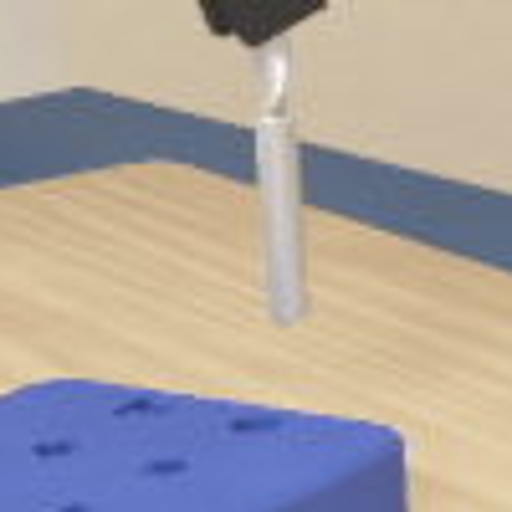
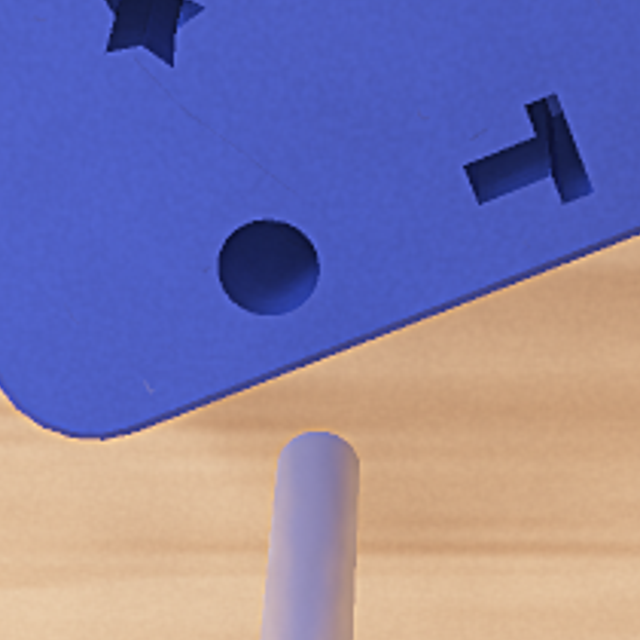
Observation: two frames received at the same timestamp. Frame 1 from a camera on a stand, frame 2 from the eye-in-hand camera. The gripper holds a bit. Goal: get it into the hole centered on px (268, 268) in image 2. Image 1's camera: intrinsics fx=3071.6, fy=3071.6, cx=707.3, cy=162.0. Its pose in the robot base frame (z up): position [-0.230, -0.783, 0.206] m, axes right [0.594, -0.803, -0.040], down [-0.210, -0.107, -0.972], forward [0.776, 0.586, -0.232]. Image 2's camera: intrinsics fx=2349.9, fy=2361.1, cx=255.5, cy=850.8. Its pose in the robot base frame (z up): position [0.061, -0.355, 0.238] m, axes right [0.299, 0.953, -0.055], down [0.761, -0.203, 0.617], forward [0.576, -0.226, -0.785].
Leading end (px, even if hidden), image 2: x=318, y=464
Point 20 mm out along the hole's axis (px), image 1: x=247, y=319
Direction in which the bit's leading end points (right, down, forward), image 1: [0.04, 0.97, 0.23]
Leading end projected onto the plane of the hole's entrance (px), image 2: x=324, y=380
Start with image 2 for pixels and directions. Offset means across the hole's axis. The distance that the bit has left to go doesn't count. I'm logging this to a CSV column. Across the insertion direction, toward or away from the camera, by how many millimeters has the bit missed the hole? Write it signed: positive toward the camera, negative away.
-10.9
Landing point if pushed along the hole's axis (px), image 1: x=296, y=404
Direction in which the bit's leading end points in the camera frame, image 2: [0.06, -0.62, 0.79]
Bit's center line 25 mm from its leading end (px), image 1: x=280, y=188
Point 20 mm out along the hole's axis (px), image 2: x=256, y=366
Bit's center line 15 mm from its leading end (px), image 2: x=312, y=550
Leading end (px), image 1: x=289, y=319
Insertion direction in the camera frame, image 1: [0.04, 0.97, 0.23]
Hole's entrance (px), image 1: x=255, y=424
